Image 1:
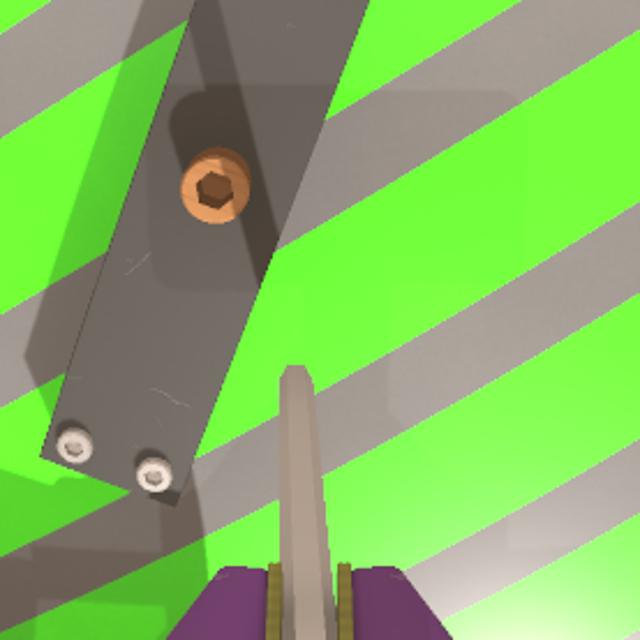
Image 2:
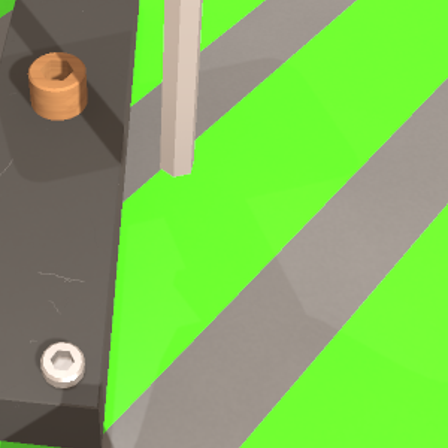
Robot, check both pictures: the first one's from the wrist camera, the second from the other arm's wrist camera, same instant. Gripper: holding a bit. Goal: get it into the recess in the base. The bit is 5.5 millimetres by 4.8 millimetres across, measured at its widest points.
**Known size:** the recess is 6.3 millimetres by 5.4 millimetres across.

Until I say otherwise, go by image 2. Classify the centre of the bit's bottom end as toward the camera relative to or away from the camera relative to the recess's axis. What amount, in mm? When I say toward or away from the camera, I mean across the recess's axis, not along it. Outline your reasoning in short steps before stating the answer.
Image 2: leading end at (176, 166), recess at (56, 70)
Image 1: leading end at (295, 378), recess at (214, 190)
Let g be the gap along the axis, d the offset away from image 2's camera, and s the offset to the right in image 2
s ≈ 19.6 mm
In image 2 it looks -16.5 mm out along the axis: 0.74 g + 0.67 d - 0.05 s = -16.5
In image 1 it looks 23.7 mm out along the axis: 0.25 g - 0.96 d - 0.1 s = 23.7
Solving: g = 2.6 mm, d = -26.0 mm
Final answer: 26.0 mm toward
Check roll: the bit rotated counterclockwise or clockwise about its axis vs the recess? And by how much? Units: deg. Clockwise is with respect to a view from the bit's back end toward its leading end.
20° counterclockwise
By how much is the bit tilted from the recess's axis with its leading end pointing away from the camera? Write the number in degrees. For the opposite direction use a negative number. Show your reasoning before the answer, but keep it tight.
If it were straight, the bit would be seen about 42° from end-on
It's seen about 45° from end-on
Its back end leans 45 - 42 = 3° away from the camera, so its leading end points toward the camera
Final answer: -3
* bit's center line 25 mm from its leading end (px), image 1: (298, 441)
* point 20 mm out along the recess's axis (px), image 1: (202, 224)
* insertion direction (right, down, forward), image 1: [0.00, -0.12, 0.99]
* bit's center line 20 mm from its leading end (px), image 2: (181, 66)
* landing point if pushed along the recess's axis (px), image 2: (176, 176)
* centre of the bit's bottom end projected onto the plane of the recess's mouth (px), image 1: (295, 373)
